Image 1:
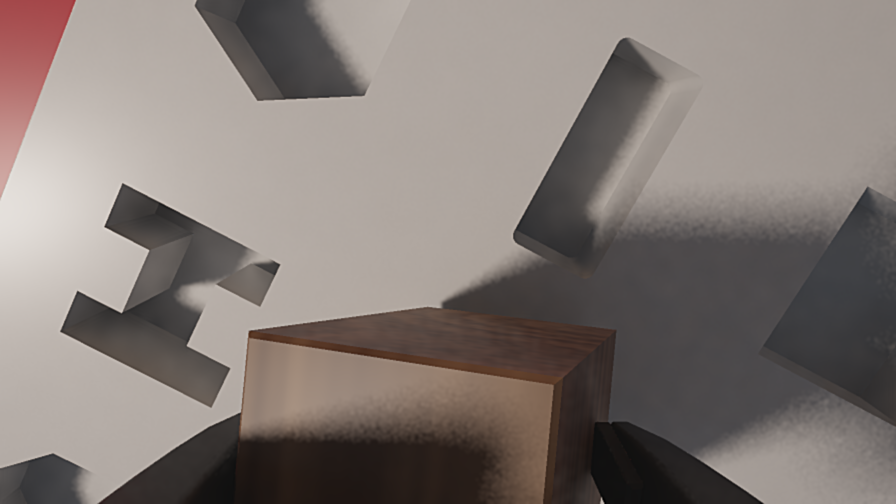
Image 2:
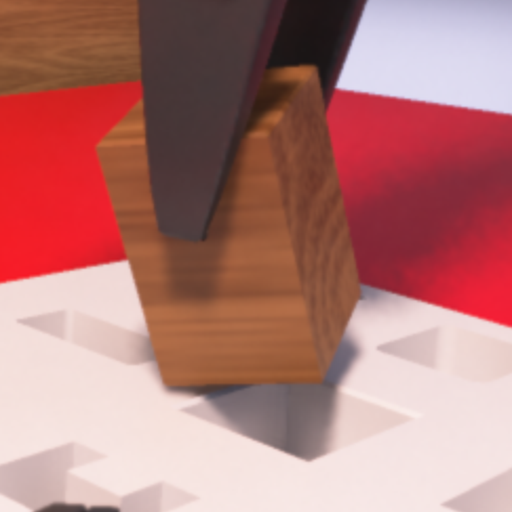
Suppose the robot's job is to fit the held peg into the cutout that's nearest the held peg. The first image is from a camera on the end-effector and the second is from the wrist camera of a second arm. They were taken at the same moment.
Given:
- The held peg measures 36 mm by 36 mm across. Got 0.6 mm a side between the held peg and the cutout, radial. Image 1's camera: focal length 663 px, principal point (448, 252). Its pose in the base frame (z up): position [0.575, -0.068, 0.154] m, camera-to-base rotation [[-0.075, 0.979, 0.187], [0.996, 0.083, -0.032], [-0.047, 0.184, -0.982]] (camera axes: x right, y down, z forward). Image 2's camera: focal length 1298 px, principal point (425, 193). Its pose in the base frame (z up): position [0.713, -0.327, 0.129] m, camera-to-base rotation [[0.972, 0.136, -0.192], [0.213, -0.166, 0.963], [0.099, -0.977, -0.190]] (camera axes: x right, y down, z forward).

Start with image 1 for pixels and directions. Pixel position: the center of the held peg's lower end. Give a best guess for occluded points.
(509, 413)

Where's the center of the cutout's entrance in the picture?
(447, 440)

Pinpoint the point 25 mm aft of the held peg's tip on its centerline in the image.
(469, 445)

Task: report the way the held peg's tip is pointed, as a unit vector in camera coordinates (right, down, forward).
[0.33, 0.03, 0.94]

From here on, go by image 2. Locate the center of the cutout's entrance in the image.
(298, 410)

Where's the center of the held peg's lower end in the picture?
(267, 340)

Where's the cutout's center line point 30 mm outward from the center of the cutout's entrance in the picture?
(310, 277)

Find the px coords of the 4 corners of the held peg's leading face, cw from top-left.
(220, 301), (358, 297), (320, 383), (168, 385)

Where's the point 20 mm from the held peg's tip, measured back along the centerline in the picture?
(248, 263)

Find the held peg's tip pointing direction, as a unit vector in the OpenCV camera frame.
[0.15, 0.89, 0.43]

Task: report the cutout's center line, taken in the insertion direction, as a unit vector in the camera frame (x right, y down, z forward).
[-0.10, 0.98, 0.19]

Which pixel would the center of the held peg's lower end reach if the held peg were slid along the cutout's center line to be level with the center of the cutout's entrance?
(263, 385)

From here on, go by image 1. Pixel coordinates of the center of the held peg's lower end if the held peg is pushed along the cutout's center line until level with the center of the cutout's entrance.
(507, 390)

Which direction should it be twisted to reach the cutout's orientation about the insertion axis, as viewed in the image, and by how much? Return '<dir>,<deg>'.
clockwise,24

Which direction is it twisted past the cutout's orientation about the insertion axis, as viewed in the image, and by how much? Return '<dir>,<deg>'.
counterclockwise,24

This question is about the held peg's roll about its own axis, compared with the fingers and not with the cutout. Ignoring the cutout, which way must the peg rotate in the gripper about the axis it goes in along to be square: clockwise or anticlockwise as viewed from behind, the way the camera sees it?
anticlockwise

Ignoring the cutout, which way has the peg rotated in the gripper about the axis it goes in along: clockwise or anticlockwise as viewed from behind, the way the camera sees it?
clockwise

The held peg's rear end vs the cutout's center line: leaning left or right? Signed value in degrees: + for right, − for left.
-17

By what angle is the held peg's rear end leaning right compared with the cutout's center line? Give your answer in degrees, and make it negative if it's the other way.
-17

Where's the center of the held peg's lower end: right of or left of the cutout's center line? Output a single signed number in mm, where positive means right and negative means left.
12.3

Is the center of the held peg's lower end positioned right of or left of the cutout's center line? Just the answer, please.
Right

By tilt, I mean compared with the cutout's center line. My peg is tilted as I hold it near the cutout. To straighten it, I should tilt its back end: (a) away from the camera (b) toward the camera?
a

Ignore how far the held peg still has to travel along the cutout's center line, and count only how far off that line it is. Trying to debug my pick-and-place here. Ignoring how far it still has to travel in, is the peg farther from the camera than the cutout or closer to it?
Closer

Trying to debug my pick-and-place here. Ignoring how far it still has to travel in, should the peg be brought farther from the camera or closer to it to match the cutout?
Farther

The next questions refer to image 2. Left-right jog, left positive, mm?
-8.2 mm

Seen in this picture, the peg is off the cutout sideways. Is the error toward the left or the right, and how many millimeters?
Toward the left, 8.2 mm
